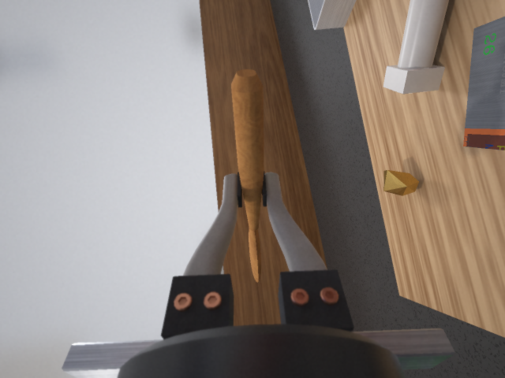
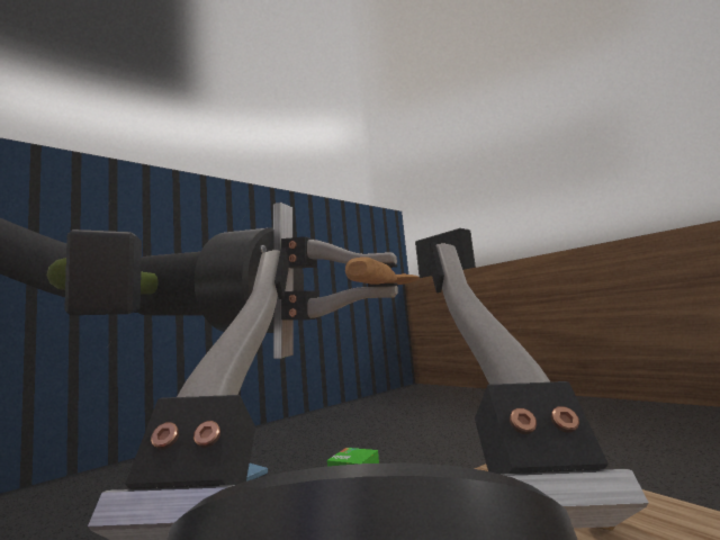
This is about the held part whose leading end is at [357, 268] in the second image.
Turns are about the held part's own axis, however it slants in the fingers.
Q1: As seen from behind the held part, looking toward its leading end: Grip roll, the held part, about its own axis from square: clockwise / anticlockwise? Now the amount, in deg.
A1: Clockwise, 5°
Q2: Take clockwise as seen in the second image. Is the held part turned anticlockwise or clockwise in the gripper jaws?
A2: Anticlockwise
